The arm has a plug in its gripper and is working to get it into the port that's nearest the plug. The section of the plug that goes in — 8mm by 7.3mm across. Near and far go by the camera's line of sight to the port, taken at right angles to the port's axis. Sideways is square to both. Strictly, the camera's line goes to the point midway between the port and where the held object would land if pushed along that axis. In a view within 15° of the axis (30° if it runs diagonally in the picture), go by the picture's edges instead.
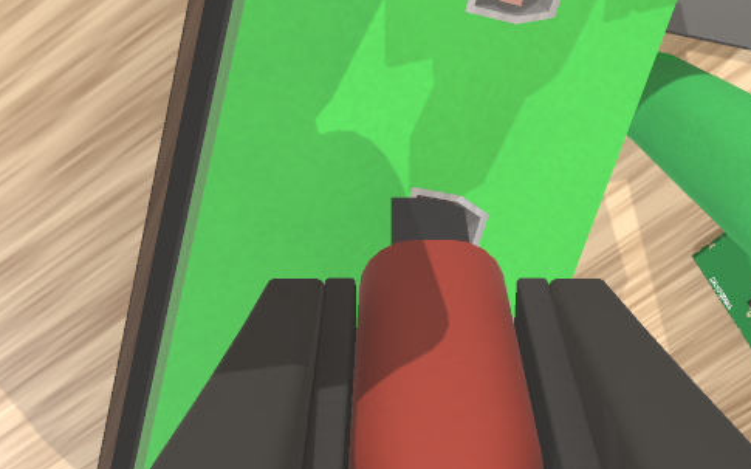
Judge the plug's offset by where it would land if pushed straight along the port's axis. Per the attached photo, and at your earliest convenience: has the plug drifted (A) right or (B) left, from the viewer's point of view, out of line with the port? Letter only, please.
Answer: B

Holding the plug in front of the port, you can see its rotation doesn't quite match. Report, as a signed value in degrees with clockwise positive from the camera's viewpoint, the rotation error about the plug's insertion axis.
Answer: -15.6 degrees

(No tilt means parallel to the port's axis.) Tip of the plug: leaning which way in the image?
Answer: Right

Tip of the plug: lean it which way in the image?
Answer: Left

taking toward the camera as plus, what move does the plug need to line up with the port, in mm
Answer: -3.6 mm

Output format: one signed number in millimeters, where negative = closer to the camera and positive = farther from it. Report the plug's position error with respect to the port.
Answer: -3.6

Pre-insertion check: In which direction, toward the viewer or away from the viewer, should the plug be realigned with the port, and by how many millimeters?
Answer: Away from the viewer, 3.6 mm
